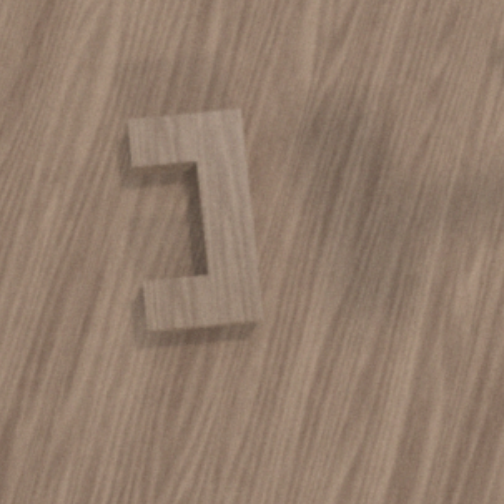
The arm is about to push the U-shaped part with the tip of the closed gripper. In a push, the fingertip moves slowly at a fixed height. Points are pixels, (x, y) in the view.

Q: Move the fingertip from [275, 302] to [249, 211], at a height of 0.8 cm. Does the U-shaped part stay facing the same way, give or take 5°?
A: Yes
